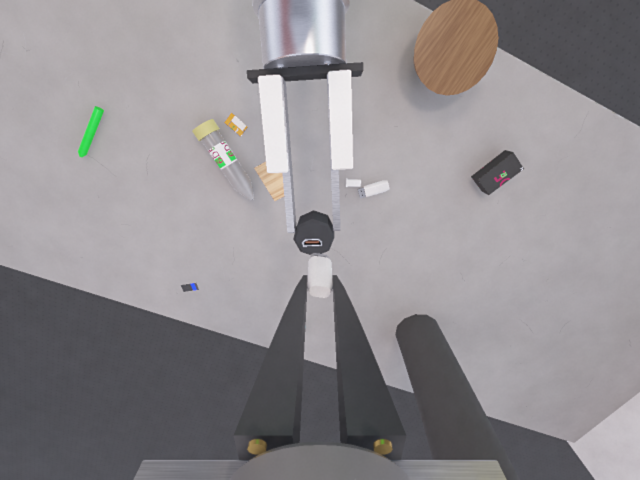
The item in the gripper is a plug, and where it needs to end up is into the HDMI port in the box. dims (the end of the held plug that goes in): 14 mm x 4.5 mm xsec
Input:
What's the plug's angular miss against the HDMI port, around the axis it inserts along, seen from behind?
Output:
12 degrees clockwise
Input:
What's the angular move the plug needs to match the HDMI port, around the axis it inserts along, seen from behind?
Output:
12 degrees counterclockwise
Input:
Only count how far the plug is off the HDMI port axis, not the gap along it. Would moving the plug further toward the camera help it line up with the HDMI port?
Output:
No
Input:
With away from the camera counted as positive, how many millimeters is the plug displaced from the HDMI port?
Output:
-1.6 mm
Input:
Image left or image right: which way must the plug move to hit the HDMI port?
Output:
Image left
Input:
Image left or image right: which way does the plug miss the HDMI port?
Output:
Image right
